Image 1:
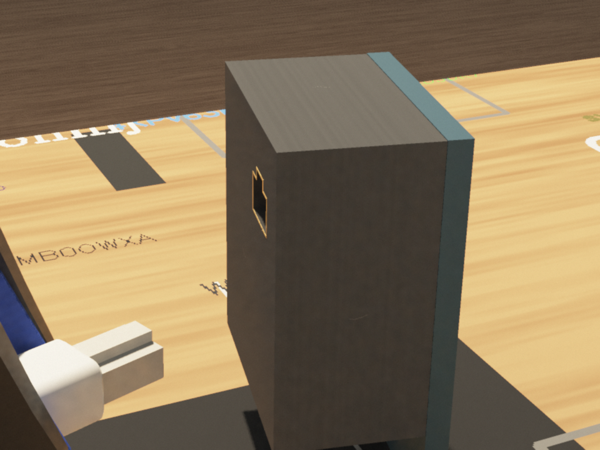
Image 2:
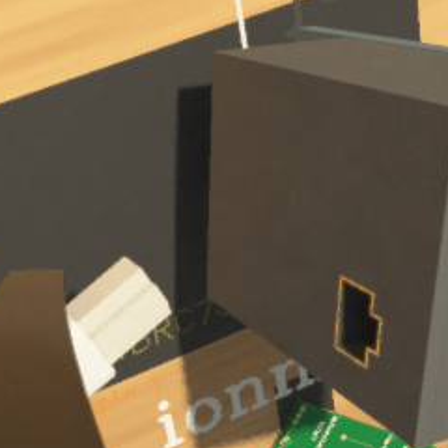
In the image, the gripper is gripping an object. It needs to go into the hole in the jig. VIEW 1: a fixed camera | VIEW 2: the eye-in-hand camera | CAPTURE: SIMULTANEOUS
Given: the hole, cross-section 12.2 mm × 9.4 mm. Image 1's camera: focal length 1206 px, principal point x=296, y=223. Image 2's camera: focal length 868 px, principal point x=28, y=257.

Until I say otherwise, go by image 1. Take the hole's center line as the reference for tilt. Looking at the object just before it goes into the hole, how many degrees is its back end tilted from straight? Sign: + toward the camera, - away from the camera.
+30°
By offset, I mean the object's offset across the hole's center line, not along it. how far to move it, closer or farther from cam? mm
closer, 13.0 mm
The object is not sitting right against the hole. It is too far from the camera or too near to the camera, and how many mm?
Too far from the camera, by 13.0 mm.
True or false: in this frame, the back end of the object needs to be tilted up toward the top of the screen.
True
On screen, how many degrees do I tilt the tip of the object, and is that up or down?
13°, down
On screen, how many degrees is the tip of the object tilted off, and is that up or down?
13°, up
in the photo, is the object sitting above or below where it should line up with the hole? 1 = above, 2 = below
2
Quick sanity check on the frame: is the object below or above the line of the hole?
Below
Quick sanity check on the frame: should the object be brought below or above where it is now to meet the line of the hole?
Above
